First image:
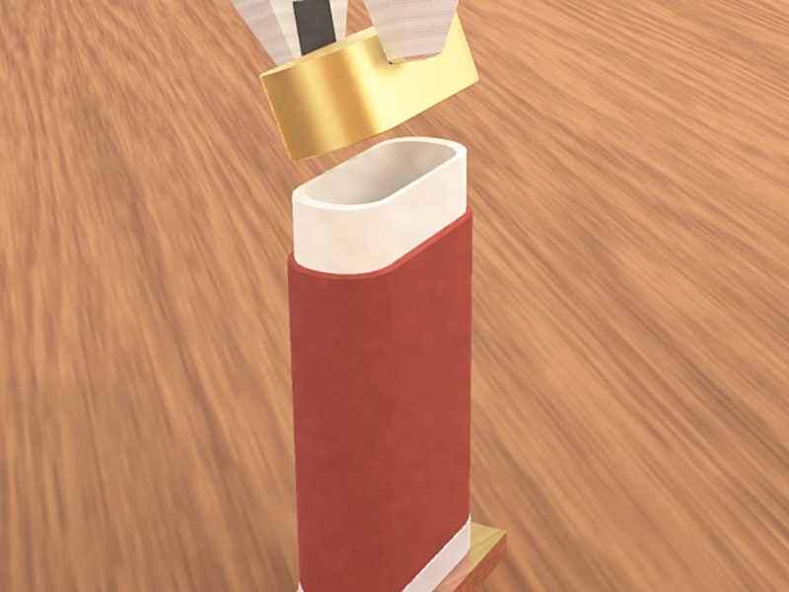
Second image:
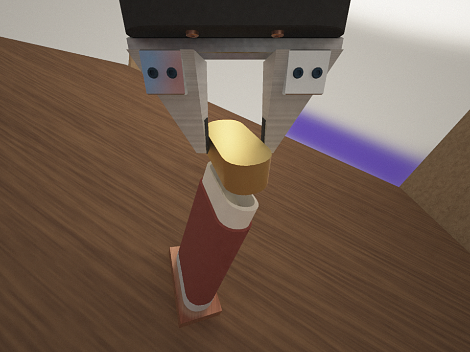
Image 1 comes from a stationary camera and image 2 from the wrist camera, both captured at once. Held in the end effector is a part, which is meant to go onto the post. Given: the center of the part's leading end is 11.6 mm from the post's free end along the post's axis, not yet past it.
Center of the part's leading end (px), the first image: (388, 118)
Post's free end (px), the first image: (382, 171)
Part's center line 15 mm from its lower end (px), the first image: (366, 55)
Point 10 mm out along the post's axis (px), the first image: (382, 128)
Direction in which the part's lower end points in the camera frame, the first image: [0.33, 0.92, 0.21]
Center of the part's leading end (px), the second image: (234, 164)
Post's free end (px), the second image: (230, 182)
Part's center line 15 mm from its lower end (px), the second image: (234, 144)
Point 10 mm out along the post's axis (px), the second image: (235, 169)
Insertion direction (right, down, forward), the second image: [-0.33, 0.83, 0.45]
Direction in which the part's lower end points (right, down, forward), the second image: [0.00, 0.79, 0.61]
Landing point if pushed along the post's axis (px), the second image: (228, 179)
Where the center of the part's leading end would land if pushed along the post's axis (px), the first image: (389, 166)

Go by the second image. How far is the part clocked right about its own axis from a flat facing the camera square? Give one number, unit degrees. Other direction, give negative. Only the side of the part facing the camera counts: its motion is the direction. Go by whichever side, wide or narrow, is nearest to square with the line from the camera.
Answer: 21

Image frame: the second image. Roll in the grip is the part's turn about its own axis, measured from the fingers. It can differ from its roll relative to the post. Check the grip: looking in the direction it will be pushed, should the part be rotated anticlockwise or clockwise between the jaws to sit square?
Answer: It should be rotated clockwise between the jaws.

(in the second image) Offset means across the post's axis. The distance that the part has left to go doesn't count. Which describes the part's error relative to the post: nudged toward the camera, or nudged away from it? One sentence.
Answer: It's nudged away from the camera.

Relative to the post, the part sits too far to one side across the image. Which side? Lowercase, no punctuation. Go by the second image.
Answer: left

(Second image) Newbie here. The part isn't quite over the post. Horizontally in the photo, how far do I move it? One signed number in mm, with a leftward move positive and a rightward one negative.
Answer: -2.0 mm

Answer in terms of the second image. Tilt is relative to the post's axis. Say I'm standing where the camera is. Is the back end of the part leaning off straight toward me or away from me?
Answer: Toward

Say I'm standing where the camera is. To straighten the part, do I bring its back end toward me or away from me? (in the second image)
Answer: Away

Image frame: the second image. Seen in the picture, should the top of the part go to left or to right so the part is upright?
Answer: right

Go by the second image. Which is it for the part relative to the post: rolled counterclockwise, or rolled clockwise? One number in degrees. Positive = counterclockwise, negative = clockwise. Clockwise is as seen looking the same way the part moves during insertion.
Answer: -1

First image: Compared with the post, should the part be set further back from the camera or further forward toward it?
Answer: Further forward

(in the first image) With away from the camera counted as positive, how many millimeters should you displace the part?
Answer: -3.1 mm

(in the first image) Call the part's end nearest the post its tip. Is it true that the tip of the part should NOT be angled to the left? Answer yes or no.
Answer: no

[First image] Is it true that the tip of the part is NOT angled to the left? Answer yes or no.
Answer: yes
